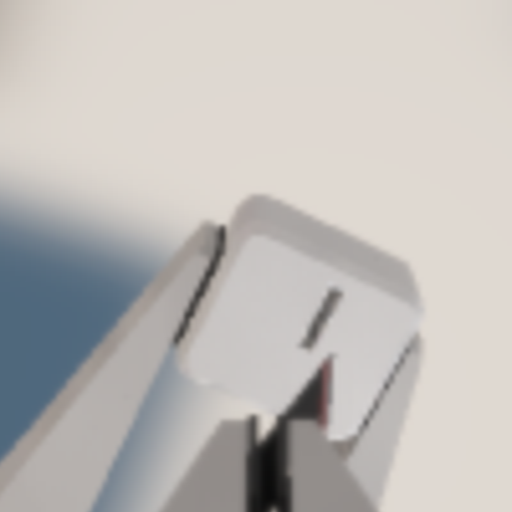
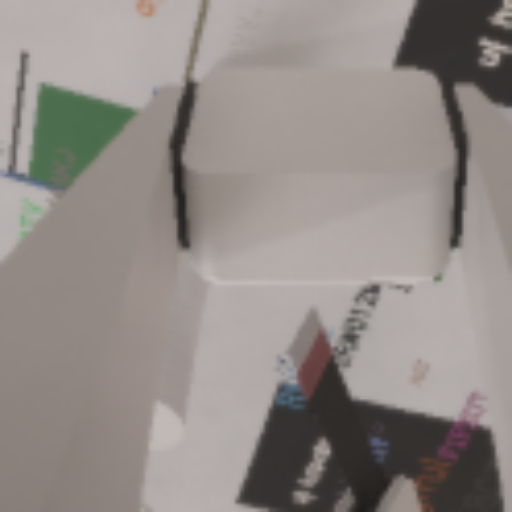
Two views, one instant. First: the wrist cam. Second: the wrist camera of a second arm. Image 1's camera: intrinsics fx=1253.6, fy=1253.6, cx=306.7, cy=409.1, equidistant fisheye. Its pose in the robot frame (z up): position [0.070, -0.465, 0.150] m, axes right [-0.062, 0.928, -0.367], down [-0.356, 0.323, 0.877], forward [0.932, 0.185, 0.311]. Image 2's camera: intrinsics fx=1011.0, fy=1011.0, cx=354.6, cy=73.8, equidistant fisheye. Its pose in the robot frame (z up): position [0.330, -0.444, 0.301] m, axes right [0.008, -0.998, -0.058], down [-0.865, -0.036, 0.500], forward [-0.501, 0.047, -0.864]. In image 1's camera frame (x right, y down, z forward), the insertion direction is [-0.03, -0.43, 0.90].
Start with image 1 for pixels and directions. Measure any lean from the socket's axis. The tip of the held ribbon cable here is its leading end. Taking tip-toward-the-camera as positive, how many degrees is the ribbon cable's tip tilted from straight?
-14 degrees

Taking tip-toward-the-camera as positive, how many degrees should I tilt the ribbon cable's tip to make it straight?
14 degrees

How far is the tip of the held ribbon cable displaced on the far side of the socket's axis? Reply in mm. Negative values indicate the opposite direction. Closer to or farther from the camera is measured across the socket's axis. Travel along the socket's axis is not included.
2.2

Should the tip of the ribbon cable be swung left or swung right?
It should be swung left.

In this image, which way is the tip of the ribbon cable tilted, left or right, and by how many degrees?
Right, 9 degrees

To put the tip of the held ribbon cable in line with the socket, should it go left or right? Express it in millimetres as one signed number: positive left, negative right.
0.2

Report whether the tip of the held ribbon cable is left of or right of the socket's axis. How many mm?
right, 0.2 mm

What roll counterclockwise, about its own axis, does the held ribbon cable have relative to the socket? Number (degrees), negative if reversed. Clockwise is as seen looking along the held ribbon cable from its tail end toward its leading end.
25

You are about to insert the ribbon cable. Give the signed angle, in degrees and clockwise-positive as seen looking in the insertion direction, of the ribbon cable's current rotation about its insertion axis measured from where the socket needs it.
-25°

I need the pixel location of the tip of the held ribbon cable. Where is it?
(330, 387)

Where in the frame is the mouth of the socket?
(321, 319)

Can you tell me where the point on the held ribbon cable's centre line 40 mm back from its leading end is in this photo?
(277, 463)

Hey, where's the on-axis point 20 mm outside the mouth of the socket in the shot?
(327, 374)

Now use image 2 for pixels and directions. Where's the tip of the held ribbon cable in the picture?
(300, 330)

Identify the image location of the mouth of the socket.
(308, 208)

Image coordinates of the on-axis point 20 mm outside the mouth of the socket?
(310, 325)

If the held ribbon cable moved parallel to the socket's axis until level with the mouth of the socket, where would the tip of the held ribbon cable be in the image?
(298, 215)

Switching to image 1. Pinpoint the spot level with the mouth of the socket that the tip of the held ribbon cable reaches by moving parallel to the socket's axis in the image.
(324, 332)
